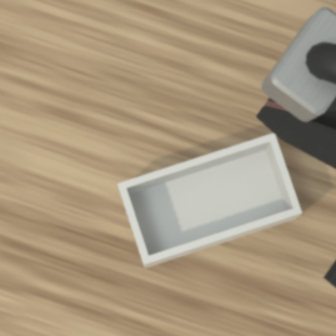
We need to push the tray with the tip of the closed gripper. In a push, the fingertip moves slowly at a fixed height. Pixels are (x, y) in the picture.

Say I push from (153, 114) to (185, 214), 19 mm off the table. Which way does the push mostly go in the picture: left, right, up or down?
down

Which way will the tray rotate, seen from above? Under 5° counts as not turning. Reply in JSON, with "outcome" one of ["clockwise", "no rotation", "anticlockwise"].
{"outcome": "anticlockwise"}
